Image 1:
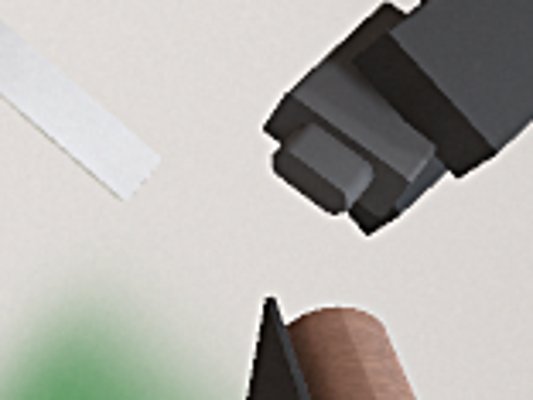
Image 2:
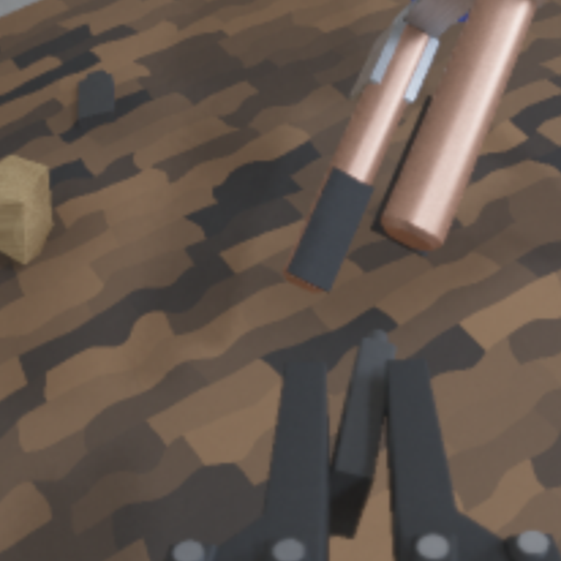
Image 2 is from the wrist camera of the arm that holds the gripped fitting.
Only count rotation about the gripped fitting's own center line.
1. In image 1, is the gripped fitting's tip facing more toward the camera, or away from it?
toward
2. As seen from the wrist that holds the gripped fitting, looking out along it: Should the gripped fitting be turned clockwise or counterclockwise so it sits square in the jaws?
counterclockwise
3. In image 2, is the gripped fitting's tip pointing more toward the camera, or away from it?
away
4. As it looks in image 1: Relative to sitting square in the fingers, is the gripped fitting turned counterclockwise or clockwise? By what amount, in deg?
counterclockwise, 12.5 degrees
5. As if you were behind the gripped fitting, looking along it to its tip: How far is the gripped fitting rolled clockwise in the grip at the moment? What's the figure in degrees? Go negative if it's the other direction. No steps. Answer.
12.5
